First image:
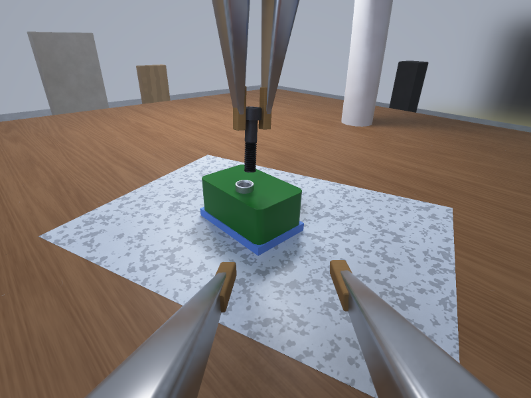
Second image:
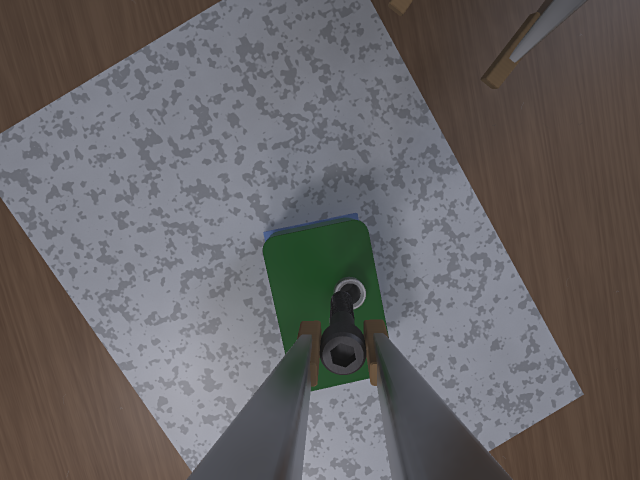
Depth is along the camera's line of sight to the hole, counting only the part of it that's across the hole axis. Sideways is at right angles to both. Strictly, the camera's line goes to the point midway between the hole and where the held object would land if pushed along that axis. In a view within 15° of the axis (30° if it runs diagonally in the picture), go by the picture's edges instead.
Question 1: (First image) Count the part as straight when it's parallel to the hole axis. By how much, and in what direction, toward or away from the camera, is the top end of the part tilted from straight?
8° away from the camera

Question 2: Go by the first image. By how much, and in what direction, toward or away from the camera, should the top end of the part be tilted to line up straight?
8° toward the camera

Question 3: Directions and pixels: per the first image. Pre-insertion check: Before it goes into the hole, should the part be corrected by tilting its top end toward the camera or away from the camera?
Its top end should be tilted 8° toward the camera.

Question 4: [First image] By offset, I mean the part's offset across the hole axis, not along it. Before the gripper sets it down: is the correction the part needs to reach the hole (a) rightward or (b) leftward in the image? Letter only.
b

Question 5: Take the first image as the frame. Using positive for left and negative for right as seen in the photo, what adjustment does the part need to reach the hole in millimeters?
+5.4 mm

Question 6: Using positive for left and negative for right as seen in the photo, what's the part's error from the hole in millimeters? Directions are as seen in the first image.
-5.4 mm

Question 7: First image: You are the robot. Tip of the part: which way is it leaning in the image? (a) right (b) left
b

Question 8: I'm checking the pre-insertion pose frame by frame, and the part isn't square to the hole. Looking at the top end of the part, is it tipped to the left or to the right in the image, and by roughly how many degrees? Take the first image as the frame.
To the right, about 2°

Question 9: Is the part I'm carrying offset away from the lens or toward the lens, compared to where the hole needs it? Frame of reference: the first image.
It's offset away from the lens.

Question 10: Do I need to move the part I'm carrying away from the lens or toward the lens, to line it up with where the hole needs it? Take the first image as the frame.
I need to move it toward the lens.

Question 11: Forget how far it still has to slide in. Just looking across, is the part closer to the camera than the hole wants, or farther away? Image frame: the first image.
farther away
